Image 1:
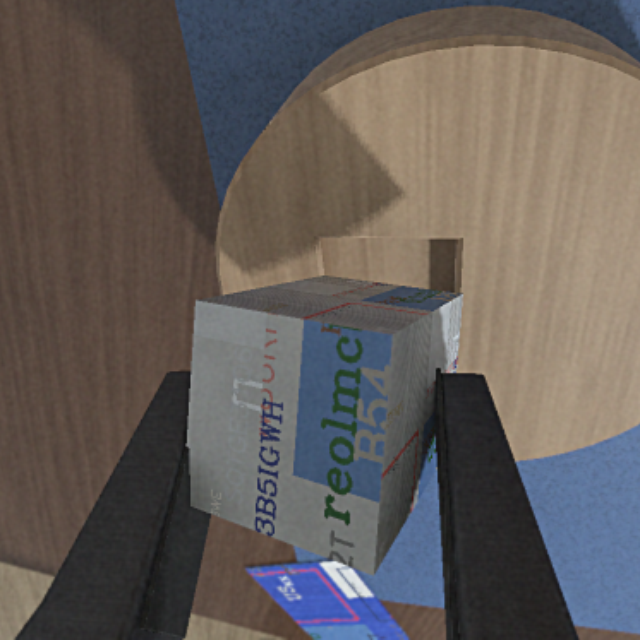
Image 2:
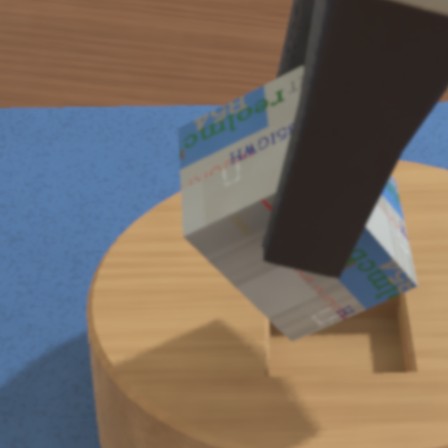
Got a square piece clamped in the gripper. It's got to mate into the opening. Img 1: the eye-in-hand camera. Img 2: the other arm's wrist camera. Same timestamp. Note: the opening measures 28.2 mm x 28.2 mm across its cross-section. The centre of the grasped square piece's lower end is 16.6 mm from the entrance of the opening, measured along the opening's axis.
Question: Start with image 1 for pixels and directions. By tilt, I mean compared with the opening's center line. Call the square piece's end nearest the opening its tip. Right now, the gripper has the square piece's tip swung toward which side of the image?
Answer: Right

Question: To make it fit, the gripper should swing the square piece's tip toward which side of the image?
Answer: Left

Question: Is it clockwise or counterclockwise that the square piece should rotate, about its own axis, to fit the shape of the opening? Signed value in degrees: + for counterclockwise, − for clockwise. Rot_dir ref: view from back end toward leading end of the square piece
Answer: 0.0

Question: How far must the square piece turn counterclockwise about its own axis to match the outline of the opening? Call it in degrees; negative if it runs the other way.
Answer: 0.0

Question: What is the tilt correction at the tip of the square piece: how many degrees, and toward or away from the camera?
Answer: 29.3° toward the camera

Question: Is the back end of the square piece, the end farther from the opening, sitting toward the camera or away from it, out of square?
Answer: Toward the camera

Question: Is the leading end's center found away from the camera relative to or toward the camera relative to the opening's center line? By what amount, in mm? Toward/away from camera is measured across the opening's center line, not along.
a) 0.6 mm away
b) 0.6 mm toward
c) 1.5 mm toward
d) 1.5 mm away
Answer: d

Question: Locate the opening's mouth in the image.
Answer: [389, 295]

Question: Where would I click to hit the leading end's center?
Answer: [384, 356]

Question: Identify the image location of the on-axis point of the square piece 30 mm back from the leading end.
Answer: [309, 405]

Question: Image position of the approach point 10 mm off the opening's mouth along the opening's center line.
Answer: [385, 326]

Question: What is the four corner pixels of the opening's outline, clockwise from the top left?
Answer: [319, 240], [458, 241], [453, 345], [331, 340]

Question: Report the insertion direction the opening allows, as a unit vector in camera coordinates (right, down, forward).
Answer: [0.14, -0.52, 0.84]

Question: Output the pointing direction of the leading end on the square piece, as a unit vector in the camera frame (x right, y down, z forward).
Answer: [0.41, -0.01, 0.91]

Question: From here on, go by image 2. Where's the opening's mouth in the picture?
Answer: [337, 326]

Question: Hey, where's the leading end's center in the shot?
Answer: [345, 259]

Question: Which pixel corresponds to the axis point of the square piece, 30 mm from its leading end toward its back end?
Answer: [268, 174]

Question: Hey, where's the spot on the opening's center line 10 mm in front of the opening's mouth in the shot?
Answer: [337, 287]

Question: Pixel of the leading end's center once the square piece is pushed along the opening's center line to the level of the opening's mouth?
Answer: [344, 326]

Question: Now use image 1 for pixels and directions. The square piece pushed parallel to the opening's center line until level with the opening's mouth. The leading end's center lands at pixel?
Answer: [390, 300]
